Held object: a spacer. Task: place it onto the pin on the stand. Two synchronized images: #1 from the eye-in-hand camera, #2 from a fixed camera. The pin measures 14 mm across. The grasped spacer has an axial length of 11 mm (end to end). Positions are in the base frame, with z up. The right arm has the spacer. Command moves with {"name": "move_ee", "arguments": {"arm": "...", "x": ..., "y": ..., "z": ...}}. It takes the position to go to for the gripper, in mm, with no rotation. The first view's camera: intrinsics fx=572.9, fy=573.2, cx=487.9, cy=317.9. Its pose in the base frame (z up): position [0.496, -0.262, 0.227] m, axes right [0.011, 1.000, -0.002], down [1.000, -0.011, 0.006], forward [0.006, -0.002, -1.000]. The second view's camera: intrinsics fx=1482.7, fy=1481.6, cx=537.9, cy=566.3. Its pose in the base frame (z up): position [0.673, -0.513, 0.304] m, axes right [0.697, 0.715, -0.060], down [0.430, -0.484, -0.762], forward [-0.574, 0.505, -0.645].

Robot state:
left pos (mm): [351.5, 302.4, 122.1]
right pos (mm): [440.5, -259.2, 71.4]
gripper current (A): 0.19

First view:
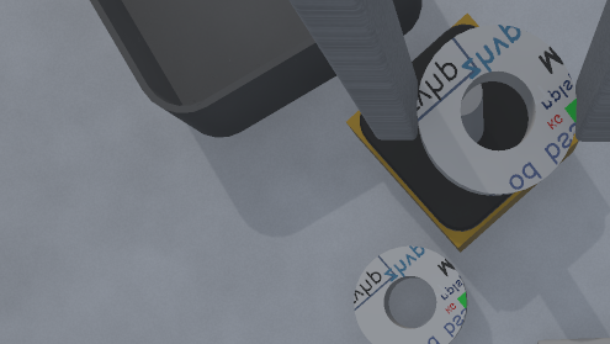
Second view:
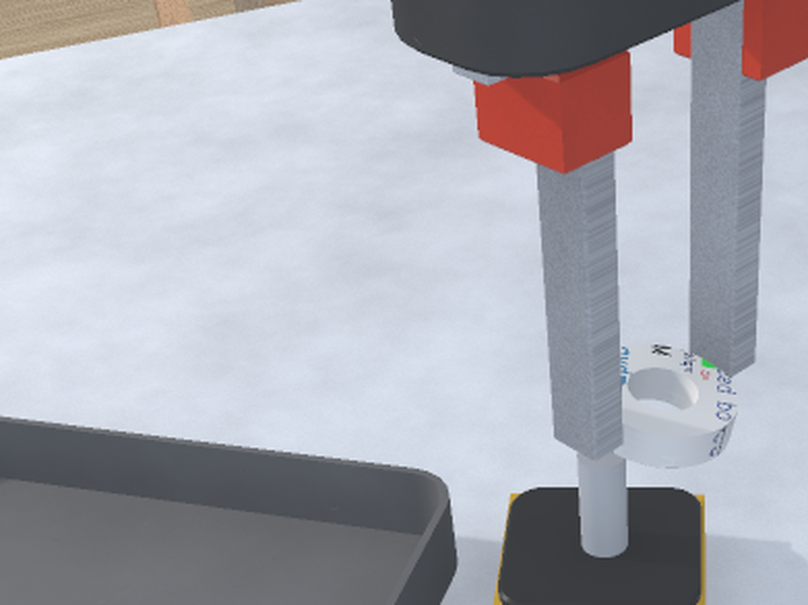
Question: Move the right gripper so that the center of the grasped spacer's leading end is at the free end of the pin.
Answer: {"name": "move_ee", "arguments": {"arm": "right", "x": 428.5, "y": -269.3, "z": 59.6}}
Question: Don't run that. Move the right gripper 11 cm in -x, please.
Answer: {"name": "move_ee", "arguments": {"arm": "right", "x": 330.5, "y": -259.2, "z": 71.4}}
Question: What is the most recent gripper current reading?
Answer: 0.19 A
